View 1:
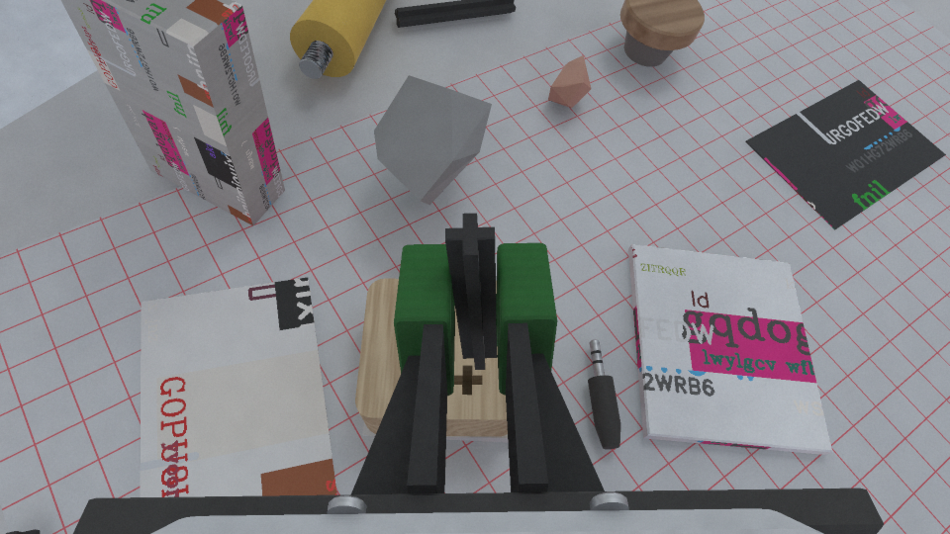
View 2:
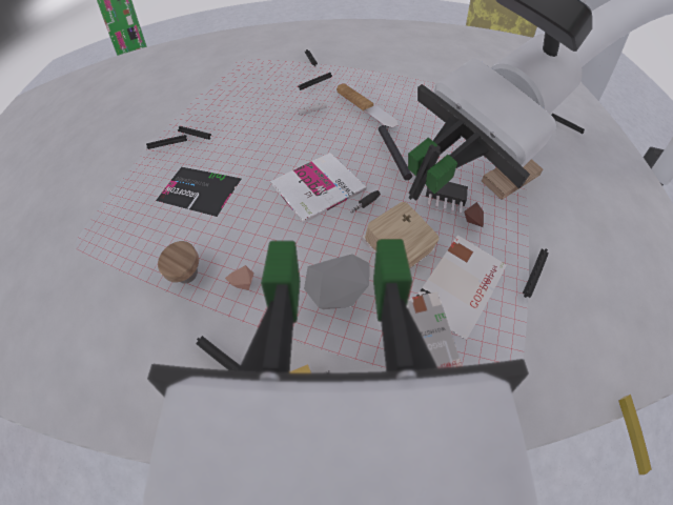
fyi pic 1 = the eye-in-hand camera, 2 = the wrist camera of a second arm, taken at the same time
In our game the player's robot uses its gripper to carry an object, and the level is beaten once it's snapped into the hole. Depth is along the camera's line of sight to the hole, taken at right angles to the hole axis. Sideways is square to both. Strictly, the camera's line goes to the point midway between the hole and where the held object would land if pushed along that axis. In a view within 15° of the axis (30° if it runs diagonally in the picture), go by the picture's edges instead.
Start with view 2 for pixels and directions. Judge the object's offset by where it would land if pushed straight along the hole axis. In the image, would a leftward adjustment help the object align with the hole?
No
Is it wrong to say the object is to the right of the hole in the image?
Yes
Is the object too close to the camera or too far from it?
Too far
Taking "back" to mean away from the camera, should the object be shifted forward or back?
forward
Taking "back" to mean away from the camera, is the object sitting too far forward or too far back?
too far back
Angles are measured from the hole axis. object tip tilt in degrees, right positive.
-2
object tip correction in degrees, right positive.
2
